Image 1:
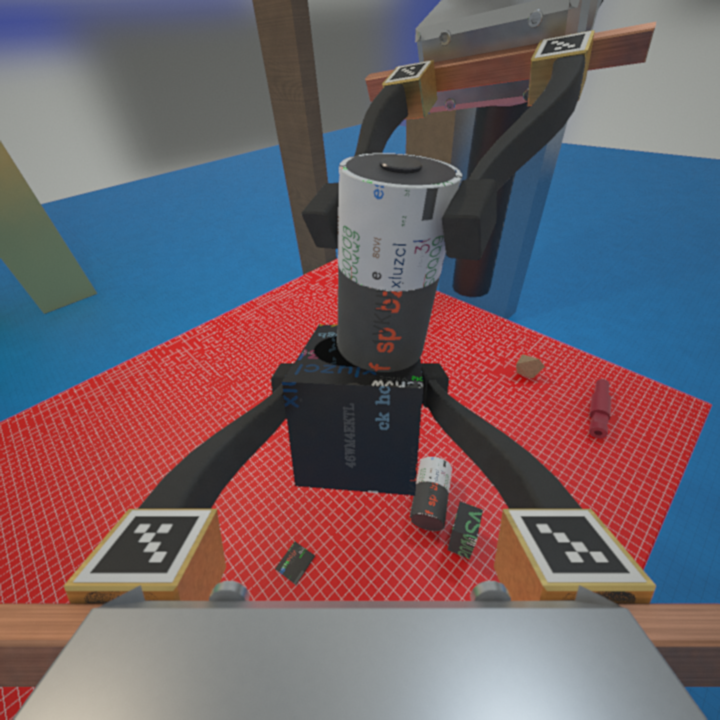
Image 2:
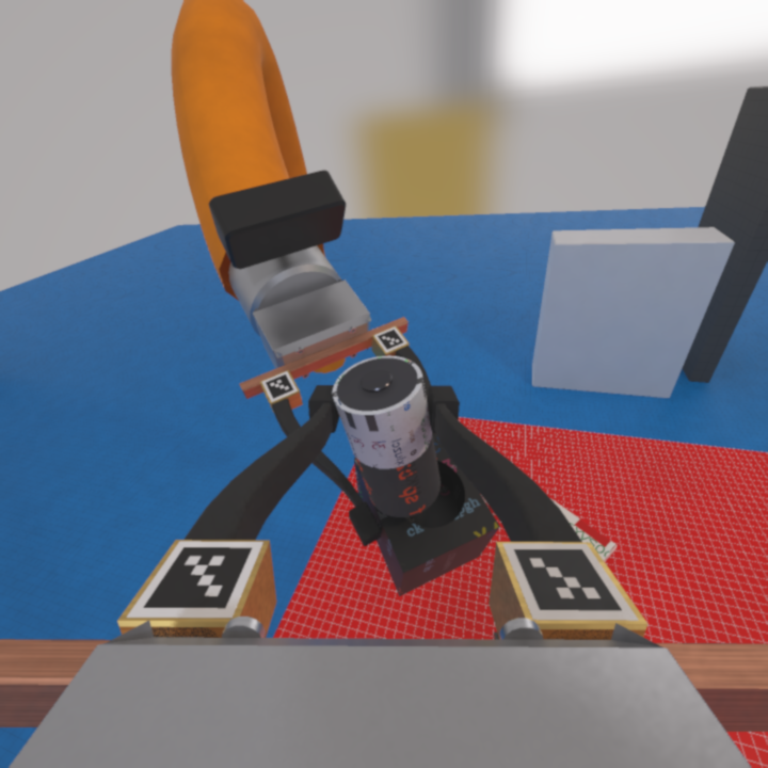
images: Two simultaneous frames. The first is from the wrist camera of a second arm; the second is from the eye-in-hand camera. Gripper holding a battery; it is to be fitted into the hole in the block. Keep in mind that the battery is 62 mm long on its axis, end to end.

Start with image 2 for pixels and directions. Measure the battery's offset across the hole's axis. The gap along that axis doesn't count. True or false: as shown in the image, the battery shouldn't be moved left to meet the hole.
True
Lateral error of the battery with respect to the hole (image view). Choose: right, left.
Left
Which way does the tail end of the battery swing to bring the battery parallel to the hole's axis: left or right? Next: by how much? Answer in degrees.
Right, 13.7 degrees
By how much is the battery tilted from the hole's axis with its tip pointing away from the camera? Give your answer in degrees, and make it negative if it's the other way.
-9.7
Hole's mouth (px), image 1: (355, 348)
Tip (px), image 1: (380, 342)
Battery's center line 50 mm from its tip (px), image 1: (395, 209)
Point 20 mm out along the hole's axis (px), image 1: (354, 300)
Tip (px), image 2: (404, 485)
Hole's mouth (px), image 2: (428, 491)
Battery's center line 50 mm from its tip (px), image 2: (382, 404)
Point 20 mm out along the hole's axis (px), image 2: (433, 471)
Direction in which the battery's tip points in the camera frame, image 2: [0.19, 0.77, 0.61]
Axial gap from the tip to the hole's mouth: 5 mm
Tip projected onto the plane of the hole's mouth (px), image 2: (403, 489)
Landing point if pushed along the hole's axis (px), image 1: (380, 354)
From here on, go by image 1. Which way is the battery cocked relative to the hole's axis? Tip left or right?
Left
